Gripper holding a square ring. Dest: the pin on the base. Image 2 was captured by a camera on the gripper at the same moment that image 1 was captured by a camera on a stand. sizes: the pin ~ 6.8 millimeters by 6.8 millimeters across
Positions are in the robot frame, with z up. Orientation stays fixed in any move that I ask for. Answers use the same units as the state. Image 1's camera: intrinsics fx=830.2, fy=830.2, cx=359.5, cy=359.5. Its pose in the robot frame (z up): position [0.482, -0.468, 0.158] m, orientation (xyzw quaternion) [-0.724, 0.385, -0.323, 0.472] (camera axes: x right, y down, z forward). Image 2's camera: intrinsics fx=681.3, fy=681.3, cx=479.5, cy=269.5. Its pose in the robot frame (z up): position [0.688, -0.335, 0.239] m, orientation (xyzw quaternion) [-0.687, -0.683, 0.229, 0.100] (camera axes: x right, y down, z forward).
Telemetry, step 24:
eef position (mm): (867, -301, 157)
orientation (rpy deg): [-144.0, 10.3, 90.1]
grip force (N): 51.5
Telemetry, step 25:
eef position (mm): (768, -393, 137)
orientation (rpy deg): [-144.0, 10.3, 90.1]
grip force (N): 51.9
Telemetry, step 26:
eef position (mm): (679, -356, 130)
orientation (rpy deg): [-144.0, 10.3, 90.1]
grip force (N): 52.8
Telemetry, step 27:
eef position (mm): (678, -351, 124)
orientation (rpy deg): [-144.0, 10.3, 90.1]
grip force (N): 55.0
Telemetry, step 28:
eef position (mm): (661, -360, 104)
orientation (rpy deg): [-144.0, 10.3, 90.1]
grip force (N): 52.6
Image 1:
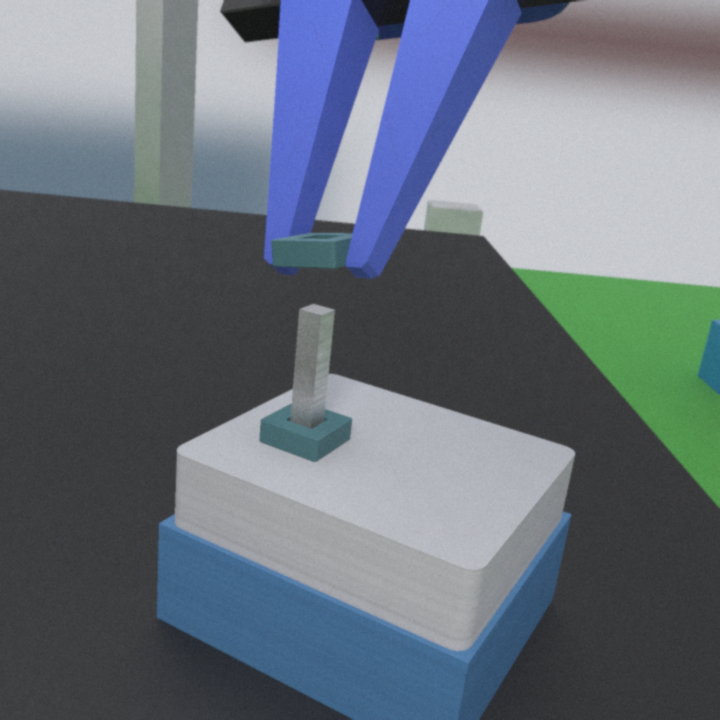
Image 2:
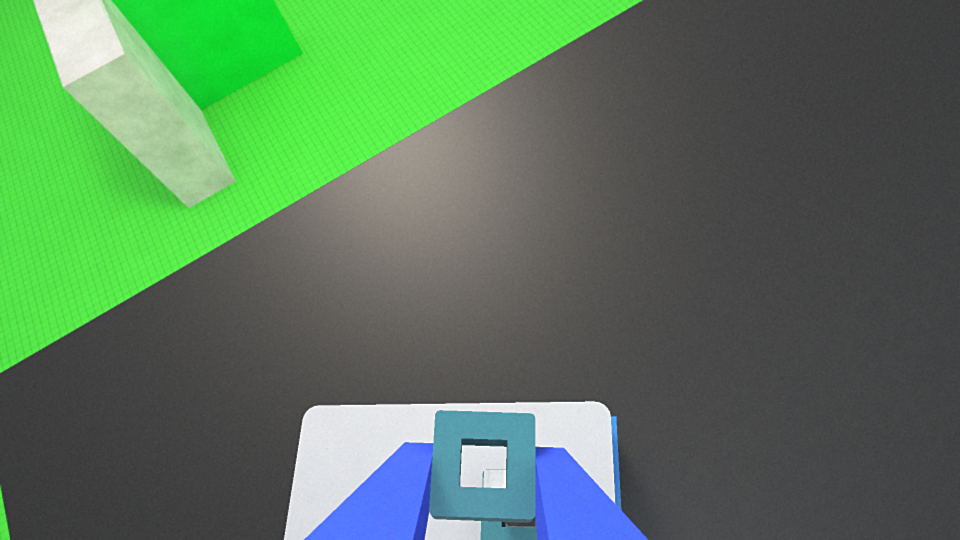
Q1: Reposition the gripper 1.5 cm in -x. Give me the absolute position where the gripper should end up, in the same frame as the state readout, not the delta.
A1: (646, -360, 104)
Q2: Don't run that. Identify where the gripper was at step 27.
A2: (678, -351, 124)
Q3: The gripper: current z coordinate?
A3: 104
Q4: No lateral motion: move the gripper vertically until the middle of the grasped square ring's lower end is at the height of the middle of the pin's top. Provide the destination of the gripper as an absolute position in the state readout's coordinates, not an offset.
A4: (661, -360, 91)
